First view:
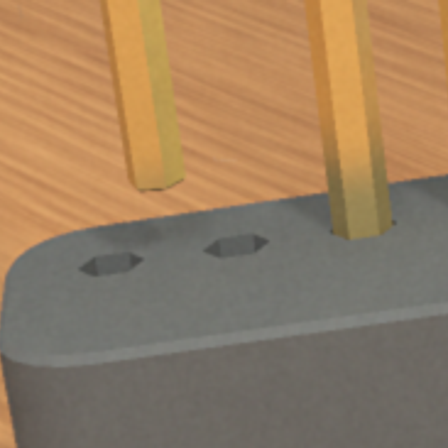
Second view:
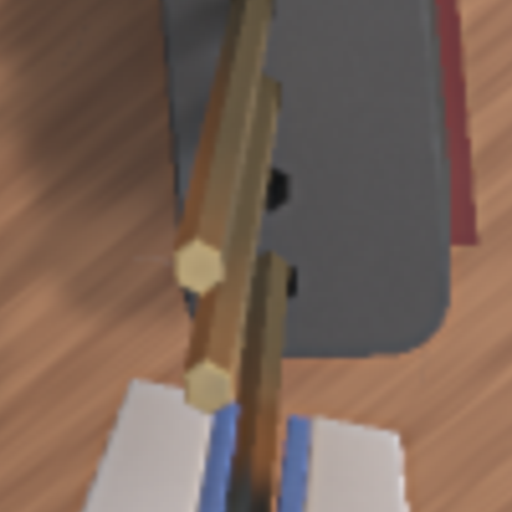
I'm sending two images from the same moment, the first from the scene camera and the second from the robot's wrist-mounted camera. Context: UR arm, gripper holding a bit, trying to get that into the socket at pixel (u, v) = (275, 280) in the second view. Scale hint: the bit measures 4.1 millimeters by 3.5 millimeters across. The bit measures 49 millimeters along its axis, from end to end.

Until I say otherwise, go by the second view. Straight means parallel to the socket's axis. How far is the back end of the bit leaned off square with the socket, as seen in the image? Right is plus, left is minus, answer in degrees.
1.8°
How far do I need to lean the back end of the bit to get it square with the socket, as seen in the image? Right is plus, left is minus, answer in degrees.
-1.8°
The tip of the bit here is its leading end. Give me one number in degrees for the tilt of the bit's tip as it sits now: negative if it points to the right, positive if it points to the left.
+1.8°
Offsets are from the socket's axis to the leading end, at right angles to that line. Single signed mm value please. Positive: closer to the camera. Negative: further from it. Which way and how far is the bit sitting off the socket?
4
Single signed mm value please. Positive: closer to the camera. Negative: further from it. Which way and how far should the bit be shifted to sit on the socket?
-4
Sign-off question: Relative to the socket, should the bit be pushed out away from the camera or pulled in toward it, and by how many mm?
Out away from the camera, 4 mm
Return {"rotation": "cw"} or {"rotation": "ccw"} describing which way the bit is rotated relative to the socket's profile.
{"rotation": "cw"}
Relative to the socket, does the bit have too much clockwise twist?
Yes.
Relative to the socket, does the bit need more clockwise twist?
No.
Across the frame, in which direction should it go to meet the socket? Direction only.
right
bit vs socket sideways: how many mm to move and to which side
1 mm, right
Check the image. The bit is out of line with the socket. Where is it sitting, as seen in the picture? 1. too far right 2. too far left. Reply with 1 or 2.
2
